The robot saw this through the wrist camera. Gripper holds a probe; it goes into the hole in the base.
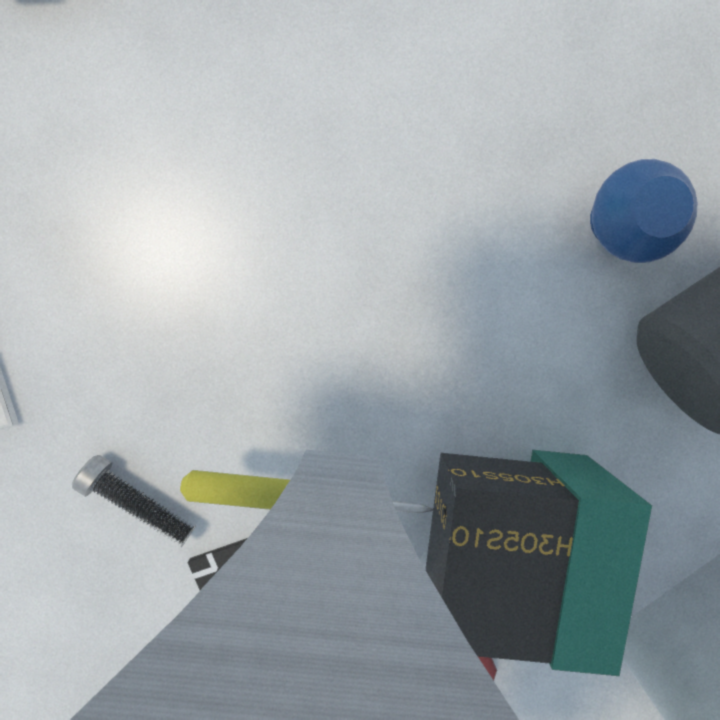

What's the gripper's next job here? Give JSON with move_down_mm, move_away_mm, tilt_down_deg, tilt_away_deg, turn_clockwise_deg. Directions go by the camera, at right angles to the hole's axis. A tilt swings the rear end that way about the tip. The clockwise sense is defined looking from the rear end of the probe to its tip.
{"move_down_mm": 0.1, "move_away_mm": 0.3, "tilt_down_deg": 0, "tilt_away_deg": 0, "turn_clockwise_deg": 0}
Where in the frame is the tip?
(434, 509)
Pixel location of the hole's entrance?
(444, 511)
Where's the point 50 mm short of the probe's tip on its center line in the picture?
(189, 485)
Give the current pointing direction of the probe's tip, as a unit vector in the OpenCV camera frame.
[0.99, 0.10, 0.01]
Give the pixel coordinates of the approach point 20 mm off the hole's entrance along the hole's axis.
(347, 501)
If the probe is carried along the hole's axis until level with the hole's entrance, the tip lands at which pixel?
(445, 511)
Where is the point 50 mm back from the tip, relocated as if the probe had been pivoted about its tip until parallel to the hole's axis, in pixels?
(189, 485)
